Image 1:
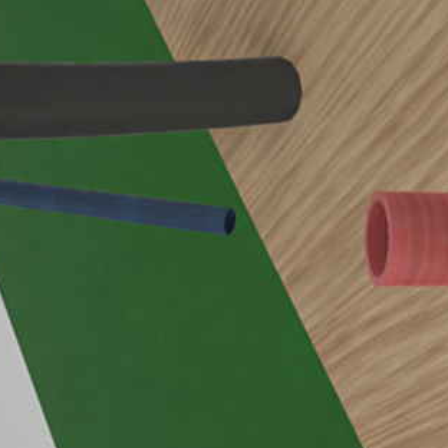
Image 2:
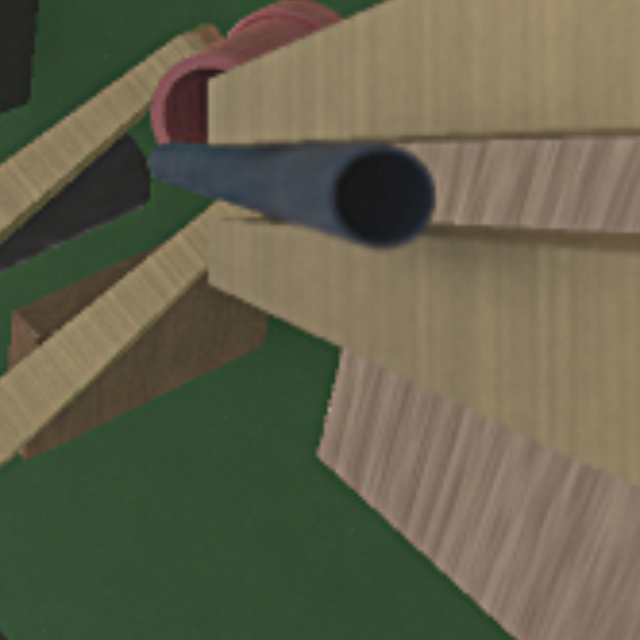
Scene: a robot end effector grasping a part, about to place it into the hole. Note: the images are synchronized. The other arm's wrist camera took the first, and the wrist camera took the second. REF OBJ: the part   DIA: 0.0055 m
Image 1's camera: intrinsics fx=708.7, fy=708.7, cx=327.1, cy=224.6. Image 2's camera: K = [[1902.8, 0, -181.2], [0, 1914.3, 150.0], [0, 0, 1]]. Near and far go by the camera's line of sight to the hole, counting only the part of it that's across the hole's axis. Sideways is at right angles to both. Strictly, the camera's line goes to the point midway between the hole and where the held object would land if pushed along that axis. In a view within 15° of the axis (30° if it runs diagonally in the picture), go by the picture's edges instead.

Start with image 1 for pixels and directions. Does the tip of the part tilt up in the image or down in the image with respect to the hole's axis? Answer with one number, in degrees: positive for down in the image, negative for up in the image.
6

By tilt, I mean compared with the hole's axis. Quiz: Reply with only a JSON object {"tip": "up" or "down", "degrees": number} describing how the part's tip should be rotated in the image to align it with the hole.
{"tip": "up", "degrees": 6}

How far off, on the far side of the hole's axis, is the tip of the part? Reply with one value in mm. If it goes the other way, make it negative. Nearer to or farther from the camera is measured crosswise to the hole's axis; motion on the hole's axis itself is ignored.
4.3

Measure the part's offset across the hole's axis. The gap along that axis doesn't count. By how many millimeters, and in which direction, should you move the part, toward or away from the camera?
4.3 mm toward the camera

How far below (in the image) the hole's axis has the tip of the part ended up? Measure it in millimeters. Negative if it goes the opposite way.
-3.1

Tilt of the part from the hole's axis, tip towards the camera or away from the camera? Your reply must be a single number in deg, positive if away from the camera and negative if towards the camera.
-29
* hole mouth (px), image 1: [377, 238]
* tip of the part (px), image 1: [230, 221]
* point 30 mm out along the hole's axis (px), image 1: [227, 237]
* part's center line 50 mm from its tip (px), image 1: [20, 194]
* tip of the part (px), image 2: [169, 162]
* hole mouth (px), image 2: [210, 117]
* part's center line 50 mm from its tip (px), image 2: [200, 167]
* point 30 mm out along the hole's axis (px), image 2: [131, 165]
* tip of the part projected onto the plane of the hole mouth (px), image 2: [244, 116]
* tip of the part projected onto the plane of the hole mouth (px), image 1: [371, 223]
